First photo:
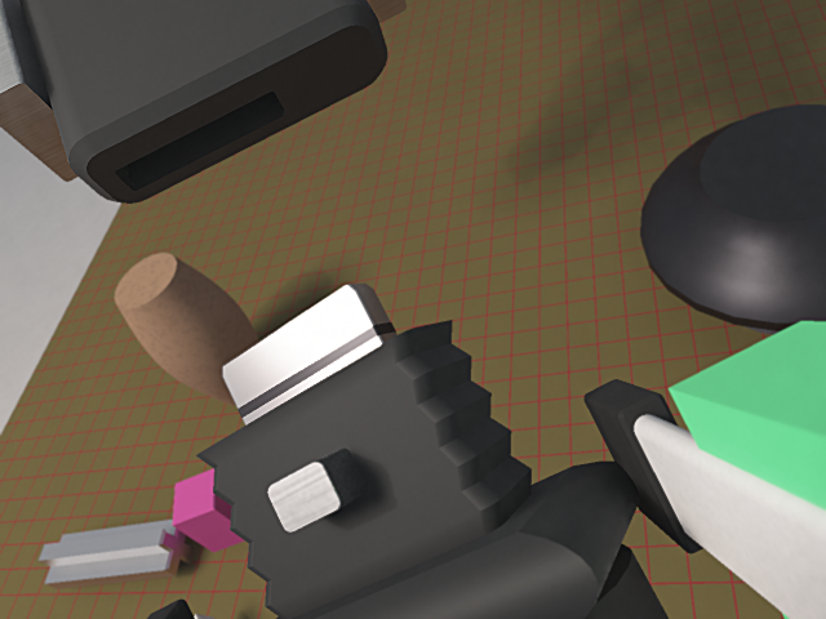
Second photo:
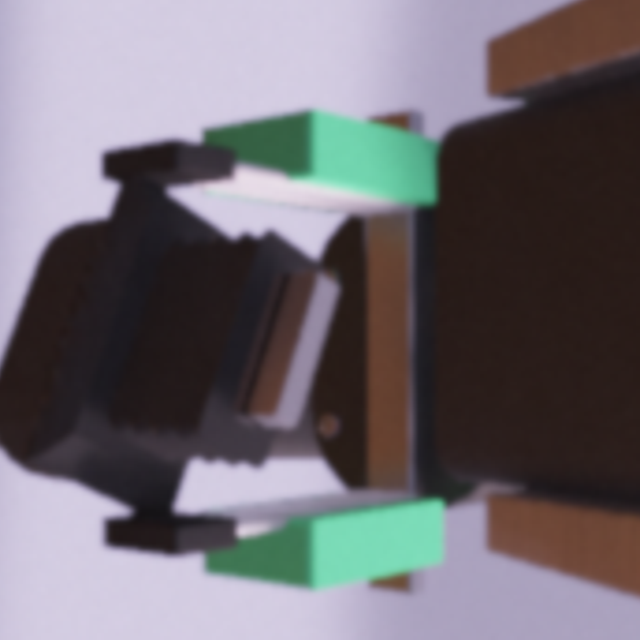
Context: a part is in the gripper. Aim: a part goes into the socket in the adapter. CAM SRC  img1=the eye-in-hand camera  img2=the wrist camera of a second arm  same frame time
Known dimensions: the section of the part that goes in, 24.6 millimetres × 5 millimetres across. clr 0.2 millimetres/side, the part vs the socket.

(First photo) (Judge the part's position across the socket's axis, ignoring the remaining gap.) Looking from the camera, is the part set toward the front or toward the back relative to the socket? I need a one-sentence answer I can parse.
It is set toward the back.
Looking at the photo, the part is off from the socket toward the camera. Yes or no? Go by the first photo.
No
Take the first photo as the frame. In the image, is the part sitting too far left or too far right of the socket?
Right
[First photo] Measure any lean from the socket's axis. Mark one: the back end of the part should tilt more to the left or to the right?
left
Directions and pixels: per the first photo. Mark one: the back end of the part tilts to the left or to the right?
right
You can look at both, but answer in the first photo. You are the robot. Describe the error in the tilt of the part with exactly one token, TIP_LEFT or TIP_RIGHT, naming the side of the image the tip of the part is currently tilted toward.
TIP_LEFT
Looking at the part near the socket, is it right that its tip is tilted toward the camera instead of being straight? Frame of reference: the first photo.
Yes
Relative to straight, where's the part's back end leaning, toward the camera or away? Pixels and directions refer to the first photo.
It's leaning away from the camera.
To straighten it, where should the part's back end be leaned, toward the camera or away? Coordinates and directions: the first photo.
It should be leaned toward the camera.
